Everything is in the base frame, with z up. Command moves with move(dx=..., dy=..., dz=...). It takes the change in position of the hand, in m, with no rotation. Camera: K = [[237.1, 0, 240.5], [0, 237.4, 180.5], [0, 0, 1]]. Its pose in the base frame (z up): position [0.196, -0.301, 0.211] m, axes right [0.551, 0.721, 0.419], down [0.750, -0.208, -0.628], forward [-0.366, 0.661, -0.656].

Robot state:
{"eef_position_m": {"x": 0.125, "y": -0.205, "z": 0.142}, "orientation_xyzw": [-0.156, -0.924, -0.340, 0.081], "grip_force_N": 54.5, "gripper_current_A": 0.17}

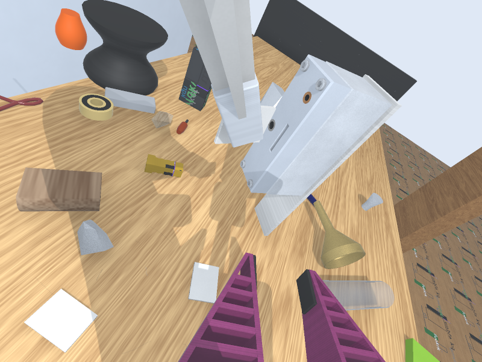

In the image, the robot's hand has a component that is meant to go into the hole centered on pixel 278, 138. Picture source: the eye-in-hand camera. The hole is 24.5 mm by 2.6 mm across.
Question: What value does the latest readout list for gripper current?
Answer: 0.17 A

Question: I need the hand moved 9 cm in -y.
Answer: move(dx=0.000, dy=-0.090, dz=0.000)
